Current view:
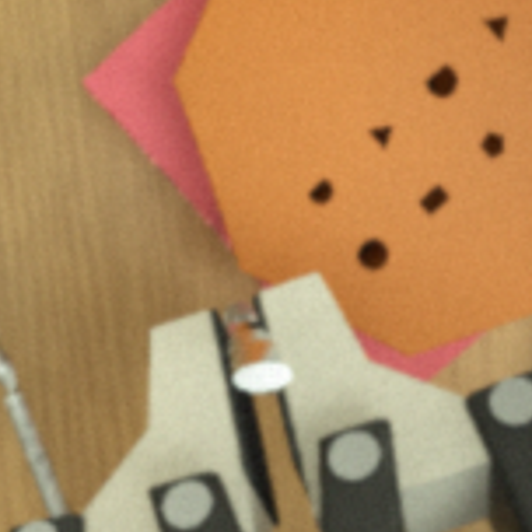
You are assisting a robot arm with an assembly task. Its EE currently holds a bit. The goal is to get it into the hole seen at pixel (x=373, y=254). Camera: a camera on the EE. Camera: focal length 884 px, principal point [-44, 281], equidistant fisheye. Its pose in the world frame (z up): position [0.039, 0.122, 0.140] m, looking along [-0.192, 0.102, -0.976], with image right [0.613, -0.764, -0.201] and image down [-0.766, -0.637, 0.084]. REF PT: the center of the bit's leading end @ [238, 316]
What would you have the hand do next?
Tilt the bit's rear end 8.3° toward the bottom of the picture, pivoting on its leading end. Shift the bit 21 mm right and 9 mm toward the top of the picture. Then slide it straight in.

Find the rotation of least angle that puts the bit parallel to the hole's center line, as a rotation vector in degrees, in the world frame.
[5, -7, 1]

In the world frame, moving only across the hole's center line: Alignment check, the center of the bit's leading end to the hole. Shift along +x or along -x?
+x

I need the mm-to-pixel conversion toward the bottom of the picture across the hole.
6.4

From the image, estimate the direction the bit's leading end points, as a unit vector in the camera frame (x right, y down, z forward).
[0.29, -0.03, 0.96]

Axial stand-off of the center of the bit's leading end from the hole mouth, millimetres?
Hard to tell from nearly end-on: about 0 to 14 mm. A look from the side would help.

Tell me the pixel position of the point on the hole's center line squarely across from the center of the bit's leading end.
[385, 266]

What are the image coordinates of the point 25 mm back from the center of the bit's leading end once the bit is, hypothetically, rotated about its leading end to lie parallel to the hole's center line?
[240, 361]
